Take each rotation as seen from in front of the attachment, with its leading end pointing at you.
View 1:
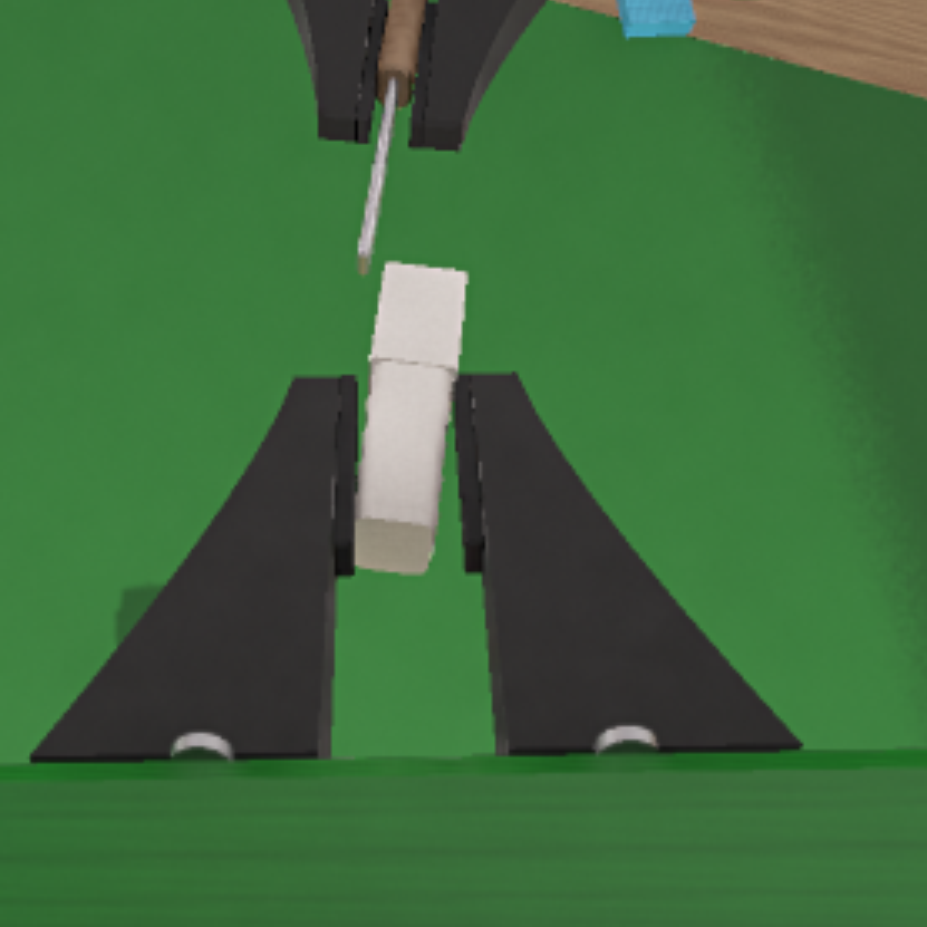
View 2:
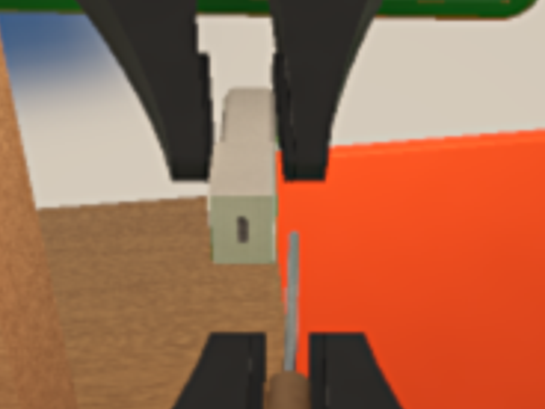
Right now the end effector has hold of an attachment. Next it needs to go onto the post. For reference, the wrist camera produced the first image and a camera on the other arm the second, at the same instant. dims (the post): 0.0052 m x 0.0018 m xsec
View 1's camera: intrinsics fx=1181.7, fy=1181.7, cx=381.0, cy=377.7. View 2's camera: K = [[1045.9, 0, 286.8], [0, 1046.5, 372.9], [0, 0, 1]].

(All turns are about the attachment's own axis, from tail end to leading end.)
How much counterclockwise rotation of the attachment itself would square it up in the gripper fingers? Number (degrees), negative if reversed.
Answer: -4.7
